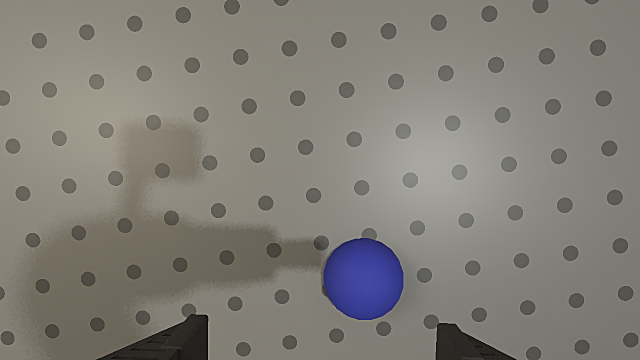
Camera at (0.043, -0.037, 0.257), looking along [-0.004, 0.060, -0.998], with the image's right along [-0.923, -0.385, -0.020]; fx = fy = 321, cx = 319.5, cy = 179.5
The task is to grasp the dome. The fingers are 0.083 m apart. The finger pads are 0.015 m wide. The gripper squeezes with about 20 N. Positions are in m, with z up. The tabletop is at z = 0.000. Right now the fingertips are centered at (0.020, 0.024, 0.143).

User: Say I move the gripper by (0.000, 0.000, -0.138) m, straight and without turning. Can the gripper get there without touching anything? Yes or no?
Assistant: No

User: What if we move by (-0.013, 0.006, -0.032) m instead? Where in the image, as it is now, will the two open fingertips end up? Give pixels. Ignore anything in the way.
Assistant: (253, 322) and (431, 329)

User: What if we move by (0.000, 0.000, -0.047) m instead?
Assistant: (242, 287) and (404, 293)

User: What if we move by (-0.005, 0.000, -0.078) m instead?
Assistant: (262, 271) and (399, 276)

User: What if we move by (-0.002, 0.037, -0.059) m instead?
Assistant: (226, 340) and (375, 345)

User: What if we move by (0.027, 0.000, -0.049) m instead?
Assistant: (195, 266) and (355, 272)

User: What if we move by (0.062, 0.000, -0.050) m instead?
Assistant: (133, 240) and (292, 245)
